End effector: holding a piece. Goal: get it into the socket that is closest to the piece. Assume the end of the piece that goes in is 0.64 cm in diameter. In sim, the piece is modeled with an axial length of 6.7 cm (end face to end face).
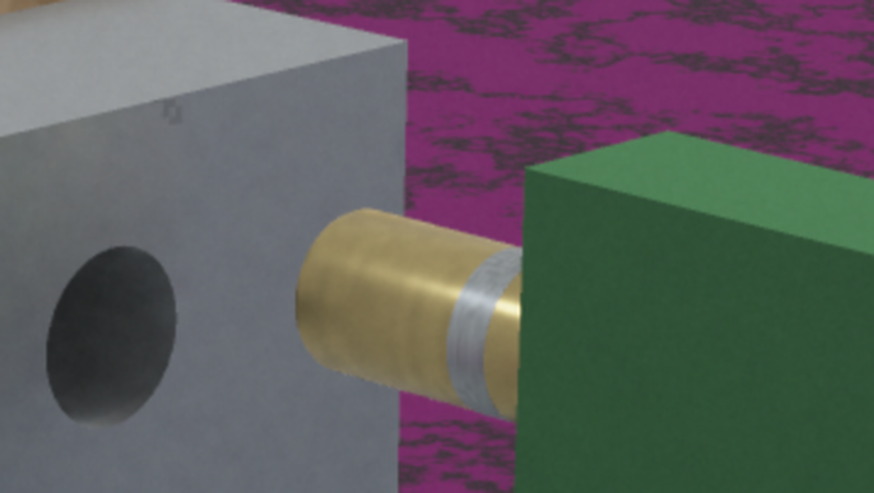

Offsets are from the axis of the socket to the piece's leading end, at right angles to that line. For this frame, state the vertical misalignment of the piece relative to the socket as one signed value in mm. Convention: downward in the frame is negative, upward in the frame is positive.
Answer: +4.3 mm
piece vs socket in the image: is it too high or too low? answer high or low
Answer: high
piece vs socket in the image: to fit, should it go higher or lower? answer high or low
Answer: low
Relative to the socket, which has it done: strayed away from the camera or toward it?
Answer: away
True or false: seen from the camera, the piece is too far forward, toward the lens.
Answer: False
